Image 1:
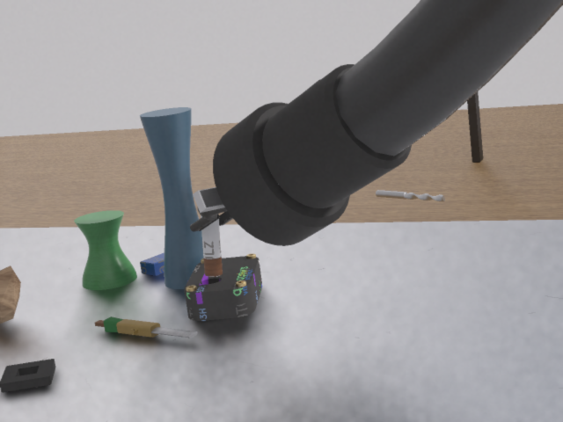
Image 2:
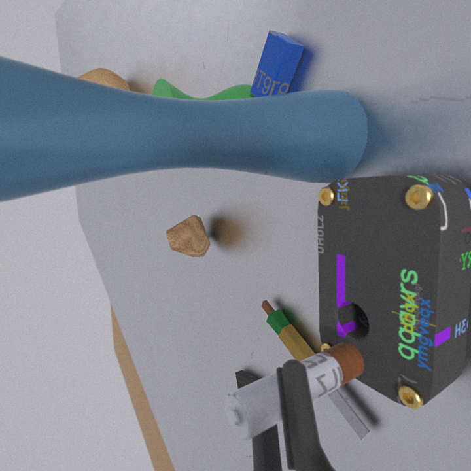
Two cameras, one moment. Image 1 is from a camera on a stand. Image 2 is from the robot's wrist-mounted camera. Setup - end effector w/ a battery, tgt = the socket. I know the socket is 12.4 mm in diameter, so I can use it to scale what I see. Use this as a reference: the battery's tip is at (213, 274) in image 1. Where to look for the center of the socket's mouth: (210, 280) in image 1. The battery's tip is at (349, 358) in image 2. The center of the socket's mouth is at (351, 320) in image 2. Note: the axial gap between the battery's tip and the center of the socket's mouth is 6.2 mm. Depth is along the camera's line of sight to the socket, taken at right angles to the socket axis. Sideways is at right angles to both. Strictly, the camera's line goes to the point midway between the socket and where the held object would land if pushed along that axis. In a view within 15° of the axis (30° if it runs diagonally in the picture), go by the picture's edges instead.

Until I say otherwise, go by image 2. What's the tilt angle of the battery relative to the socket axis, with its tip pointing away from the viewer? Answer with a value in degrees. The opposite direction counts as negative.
5
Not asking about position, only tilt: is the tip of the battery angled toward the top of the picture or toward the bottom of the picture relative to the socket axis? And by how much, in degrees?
1 degree down
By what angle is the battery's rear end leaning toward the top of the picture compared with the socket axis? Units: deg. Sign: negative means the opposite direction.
1
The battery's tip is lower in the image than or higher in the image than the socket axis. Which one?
Lower
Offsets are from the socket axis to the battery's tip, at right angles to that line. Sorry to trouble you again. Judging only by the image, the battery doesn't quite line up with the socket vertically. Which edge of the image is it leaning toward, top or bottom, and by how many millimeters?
Bottom, 9.9 mm
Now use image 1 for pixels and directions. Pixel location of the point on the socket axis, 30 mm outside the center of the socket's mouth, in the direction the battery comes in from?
(203, 232)
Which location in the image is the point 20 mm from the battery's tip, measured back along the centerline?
(211, 241)
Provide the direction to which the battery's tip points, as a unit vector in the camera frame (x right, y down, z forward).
[0.06, 0.98, 0.17]
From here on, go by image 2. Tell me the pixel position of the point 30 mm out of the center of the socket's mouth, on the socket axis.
(281, 351)
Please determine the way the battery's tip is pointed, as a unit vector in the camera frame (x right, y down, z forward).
[0.82, -0.08, 0.57]
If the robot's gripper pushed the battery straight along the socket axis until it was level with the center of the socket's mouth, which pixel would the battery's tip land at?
(362, 352)
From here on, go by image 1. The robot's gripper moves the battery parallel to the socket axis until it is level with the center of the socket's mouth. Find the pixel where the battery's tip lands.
(215, 284)
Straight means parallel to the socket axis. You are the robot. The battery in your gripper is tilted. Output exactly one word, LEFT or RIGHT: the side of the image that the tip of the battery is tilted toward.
LEFT
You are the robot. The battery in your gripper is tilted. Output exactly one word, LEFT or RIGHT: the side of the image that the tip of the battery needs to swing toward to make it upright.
RIGHT
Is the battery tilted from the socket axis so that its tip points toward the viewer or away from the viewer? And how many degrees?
3 degrees toward
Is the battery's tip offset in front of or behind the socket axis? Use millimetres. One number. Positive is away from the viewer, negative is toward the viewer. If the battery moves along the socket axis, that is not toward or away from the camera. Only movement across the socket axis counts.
-10.0
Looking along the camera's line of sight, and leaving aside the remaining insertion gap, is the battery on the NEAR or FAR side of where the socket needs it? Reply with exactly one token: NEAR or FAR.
NEAR
